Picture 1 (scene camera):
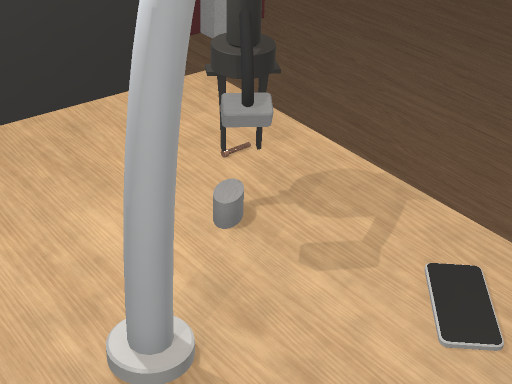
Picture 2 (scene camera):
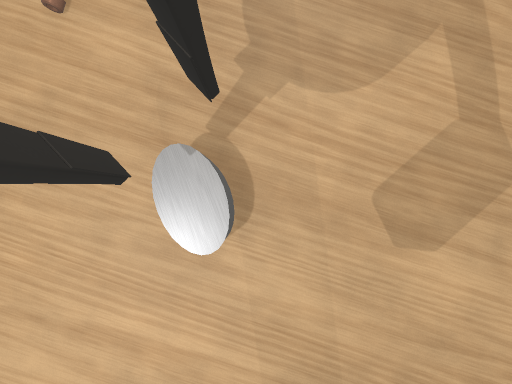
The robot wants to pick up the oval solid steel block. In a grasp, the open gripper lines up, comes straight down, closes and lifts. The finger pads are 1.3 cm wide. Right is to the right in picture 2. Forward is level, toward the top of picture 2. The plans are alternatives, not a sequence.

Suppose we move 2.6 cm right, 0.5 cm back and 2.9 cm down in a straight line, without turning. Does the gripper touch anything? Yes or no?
No

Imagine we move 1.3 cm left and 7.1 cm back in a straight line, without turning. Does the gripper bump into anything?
No.

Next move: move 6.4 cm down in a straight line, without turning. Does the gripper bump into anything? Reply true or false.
true

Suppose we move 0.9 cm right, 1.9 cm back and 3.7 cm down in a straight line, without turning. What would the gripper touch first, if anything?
Nothing
